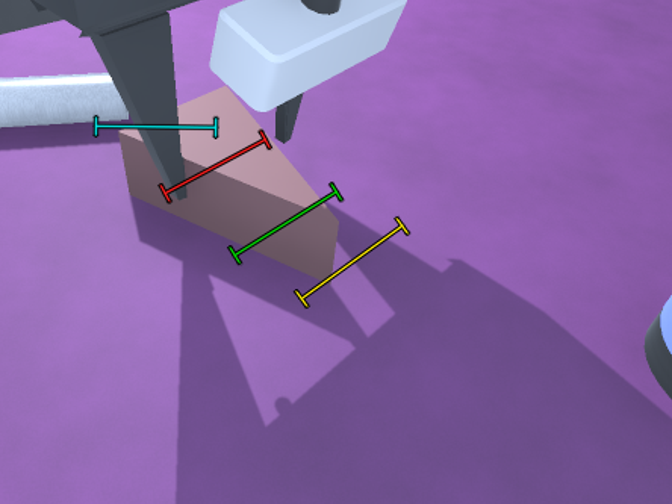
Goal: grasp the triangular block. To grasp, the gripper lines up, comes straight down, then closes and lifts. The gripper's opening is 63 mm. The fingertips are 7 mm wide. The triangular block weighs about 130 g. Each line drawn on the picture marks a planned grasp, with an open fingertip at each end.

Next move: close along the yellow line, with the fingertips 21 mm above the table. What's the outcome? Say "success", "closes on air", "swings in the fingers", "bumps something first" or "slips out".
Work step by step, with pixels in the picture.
Open fingertips: (301, 298) and (402, 225)
Way in: clear.
Between the pads: nothing. They close 6 mm to the side of it.
Answer: closes on air
